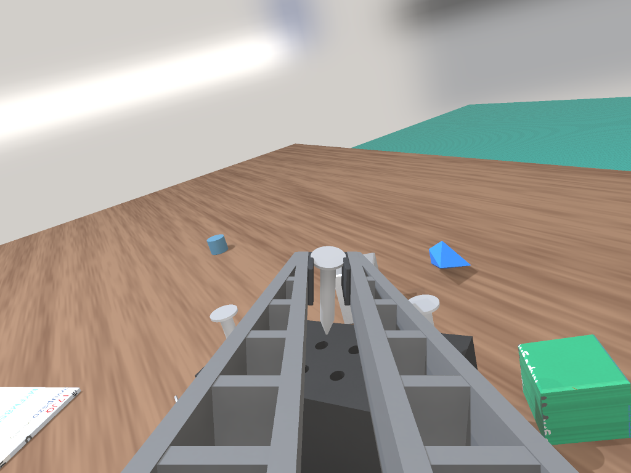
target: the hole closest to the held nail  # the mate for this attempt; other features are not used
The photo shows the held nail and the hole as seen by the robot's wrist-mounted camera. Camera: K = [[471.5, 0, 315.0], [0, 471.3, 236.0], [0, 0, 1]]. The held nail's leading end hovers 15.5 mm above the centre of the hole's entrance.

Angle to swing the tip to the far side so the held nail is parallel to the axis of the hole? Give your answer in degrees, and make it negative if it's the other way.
-16

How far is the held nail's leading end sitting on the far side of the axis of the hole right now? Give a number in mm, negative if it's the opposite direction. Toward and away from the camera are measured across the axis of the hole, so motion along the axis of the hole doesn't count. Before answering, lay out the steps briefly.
Tip at (326, 333), hole at (337, 375)
Gap along the axis ≈ 15.5 mm
Pushed straight in, it lands at (336, 368)
Its miss has a component of 6.9 px to the far side
Scale that way ≈ 1.68 px/mm
Offset = 6.9 / 1.68 = 4.1 mm
Answer: 4.1

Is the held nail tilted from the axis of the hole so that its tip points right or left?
Left
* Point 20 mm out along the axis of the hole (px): (324, 329)
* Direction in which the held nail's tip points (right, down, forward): [0.00, 0.82, 0.58]
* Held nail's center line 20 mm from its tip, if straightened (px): (313, 285)
